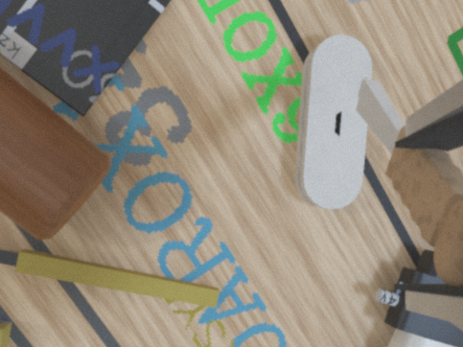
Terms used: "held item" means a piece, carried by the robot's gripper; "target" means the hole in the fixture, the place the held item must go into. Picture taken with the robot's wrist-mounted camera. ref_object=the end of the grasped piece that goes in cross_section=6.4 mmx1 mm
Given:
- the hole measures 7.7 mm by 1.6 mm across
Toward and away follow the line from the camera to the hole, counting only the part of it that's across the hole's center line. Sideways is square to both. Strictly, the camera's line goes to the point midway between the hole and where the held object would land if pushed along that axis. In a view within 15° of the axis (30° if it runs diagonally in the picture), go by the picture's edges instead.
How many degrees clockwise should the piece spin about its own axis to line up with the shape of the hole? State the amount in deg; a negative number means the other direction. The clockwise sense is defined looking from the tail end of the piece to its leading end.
+1
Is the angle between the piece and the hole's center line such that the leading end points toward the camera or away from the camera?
Away
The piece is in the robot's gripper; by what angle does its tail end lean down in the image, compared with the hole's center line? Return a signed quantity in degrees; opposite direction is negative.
+28
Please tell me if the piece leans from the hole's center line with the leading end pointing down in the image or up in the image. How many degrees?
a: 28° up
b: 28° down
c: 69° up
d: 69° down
a
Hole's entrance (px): [338, 123]
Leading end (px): [361, 87]
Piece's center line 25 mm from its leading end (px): [388, 127]
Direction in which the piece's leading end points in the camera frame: [-0.09, -0.63, 0.77]
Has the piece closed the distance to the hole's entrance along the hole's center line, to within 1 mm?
No
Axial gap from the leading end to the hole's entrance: 18.6 mm
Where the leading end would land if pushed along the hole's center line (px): [336, 98]
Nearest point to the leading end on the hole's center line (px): [363, 115]
